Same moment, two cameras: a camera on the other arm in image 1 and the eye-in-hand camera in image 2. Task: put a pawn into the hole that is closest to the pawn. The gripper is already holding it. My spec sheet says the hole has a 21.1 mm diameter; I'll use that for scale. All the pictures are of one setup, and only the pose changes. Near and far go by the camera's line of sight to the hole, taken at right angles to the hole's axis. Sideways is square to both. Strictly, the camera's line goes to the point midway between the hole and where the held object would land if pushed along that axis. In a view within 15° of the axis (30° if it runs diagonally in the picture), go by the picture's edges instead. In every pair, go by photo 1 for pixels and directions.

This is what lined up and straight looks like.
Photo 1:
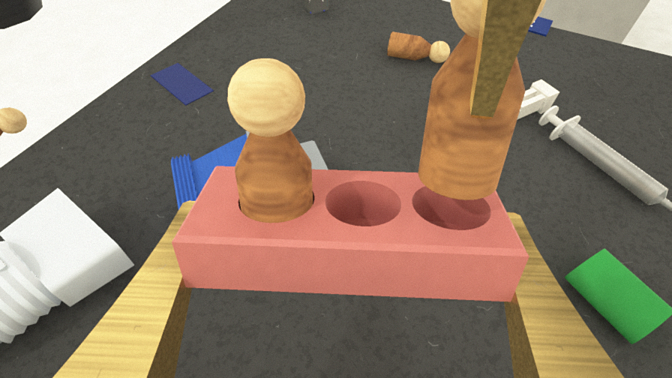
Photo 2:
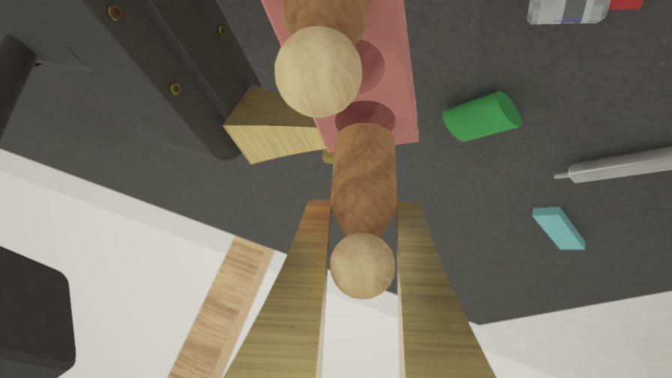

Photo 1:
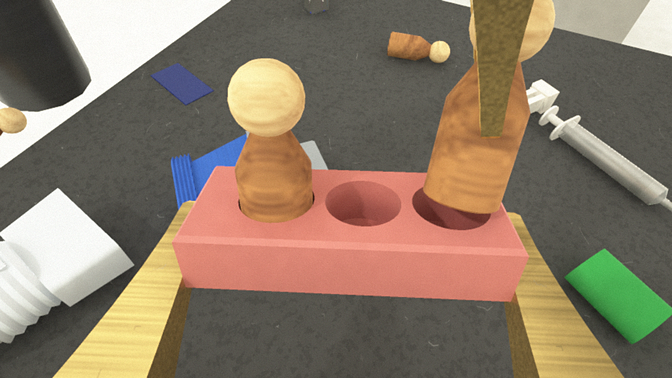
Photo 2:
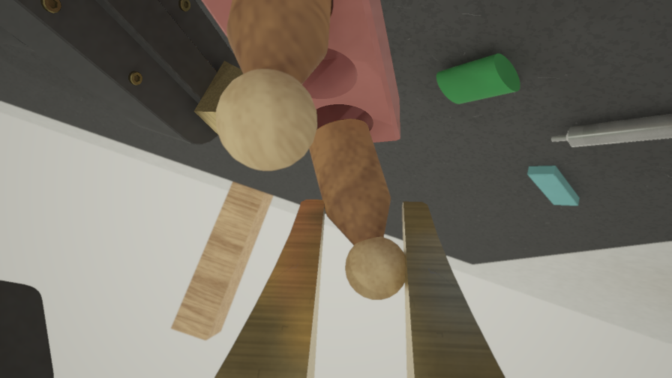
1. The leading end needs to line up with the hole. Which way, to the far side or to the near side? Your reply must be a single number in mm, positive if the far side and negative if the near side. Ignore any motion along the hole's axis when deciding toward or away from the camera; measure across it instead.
+1
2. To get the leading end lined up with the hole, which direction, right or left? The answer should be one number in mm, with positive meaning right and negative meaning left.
-2
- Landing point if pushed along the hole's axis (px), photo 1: [457, 207]
